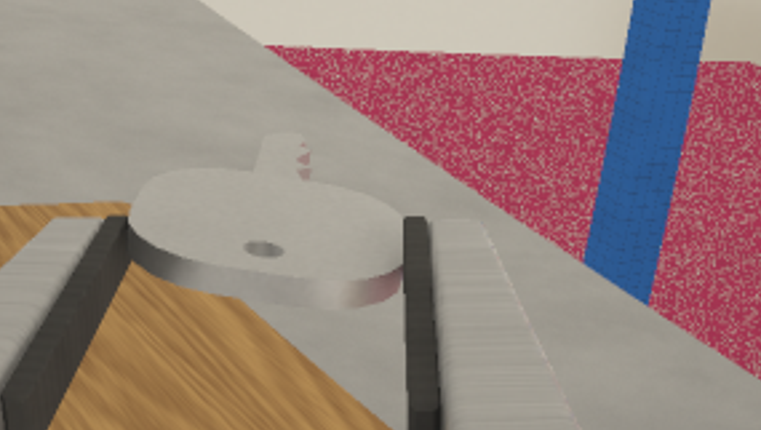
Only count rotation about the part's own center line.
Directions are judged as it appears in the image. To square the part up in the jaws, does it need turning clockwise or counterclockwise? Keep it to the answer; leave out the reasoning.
Counterclockwise
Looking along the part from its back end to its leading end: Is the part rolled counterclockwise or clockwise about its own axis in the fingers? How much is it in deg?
9° clockwise
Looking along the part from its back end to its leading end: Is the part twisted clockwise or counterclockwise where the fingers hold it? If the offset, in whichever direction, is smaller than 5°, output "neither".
Clockwise
